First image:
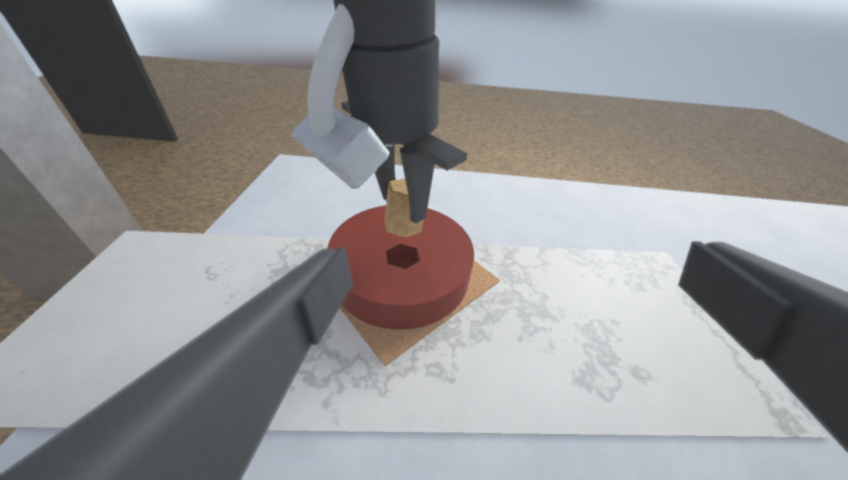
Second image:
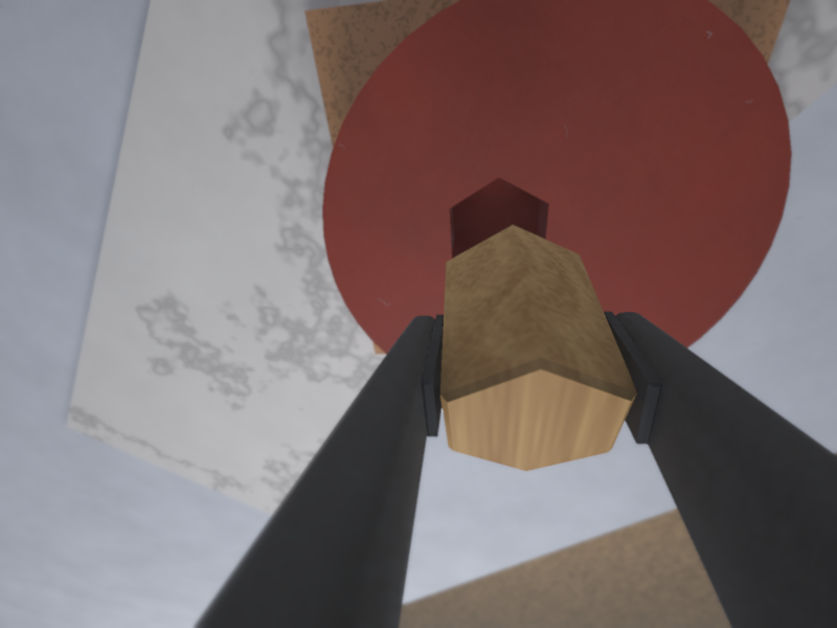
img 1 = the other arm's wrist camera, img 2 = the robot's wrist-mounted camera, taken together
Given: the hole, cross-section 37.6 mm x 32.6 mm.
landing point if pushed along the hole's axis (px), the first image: (402, 255)
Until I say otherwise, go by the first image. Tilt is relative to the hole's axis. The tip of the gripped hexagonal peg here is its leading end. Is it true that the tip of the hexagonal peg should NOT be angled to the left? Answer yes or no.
yes
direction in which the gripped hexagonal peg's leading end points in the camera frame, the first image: [-0.16, 0.82, 0.56]
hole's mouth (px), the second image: (497, 233)
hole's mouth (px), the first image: (402, 255)
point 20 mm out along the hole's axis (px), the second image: (501, 258)
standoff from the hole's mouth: 36.3 mm
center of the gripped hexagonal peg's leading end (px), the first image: (402, 227)
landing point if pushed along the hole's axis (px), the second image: (500, 232)
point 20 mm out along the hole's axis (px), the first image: (403, 240)
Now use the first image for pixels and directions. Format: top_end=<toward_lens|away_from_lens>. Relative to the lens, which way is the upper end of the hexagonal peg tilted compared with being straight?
top_end=away_from_lens
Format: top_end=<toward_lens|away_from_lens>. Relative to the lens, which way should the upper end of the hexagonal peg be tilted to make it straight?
top_end=toward_lens
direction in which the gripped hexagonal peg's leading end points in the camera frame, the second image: [0.07, -0.67, 0.74]
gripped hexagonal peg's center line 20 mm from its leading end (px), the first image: (405, 208)
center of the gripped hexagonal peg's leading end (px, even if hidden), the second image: (509, 284)
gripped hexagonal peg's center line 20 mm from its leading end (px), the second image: (518, 340)
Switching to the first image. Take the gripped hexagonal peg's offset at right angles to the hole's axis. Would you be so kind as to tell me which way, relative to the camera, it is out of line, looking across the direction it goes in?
Away from the camera
